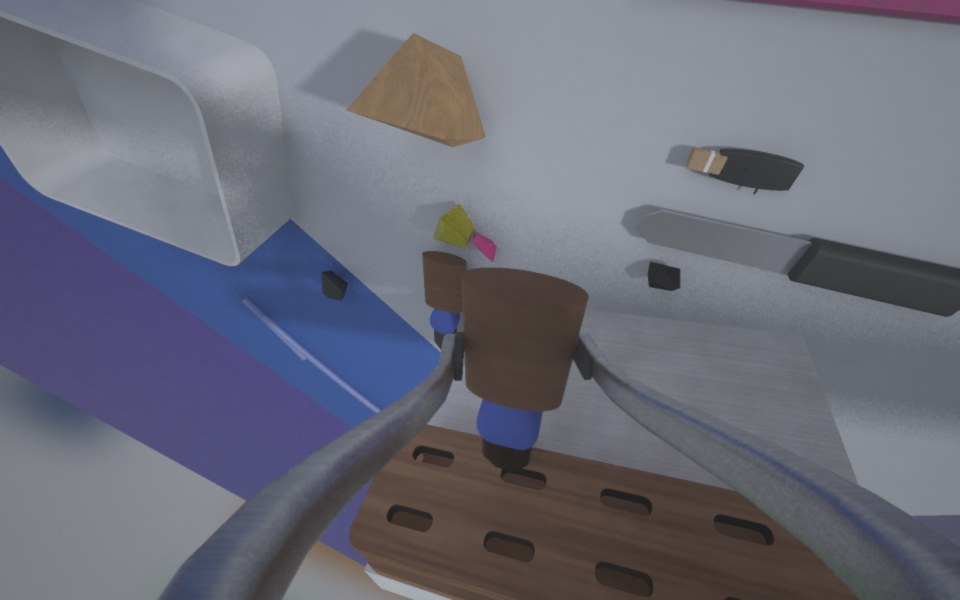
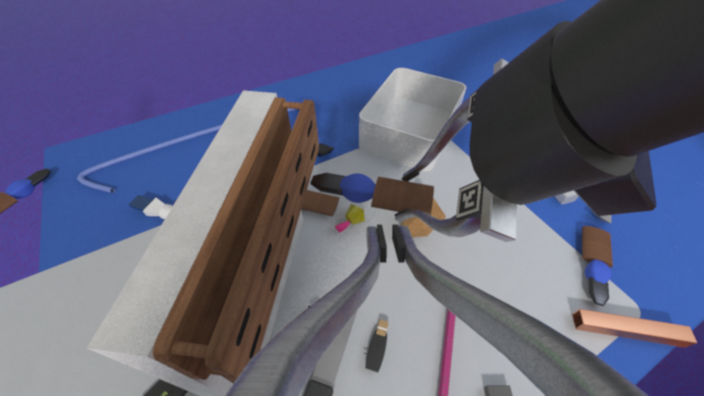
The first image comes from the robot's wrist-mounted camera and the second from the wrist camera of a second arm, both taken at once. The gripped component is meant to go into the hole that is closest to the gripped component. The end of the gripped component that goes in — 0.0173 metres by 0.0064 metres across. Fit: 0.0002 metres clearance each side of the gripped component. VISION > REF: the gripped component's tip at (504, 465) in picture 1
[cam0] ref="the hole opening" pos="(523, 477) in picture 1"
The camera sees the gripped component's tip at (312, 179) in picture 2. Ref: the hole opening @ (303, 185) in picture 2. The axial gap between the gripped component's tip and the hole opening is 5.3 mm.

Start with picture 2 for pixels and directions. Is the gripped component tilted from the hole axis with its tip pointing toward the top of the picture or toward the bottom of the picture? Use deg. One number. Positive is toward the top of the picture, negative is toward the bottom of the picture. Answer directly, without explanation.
5
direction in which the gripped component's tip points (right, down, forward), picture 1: [0.00, 0.72, 0.69]
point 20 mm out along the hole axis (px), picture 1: (521, 451)
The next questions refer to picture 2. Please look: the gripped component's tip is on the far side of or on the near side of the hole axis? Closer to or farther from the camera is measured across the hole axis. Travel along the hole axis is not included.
far side
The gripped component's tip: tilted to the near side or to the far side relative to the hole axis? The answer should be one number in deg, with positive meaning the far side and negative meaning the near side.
4
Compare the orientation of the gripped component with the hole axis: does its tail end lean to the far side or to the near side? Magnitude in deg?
4° to the near side
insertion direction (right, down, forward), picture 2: [-0.99, -0.10, 0.07]
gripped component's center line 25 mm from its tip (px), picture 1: (508, 432)
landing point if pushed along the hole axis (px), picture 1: (505, 472)
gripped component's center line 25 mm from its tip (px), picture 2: (343, 185)
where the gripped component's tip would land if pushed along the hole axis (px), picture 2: (305, 179)
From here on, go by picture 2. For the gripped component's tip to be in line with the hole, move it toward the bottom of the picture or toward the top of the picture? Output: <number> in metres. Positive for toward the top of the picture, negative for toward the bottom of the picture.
-0.005
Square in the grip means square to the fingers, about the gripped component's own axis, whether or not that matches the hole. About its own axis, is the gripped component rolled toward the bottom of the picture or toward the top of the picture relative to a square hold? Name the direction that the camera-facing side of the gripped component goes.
up
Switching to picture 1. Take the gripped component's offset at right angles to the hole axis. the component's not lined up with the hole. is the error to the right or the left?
to the left
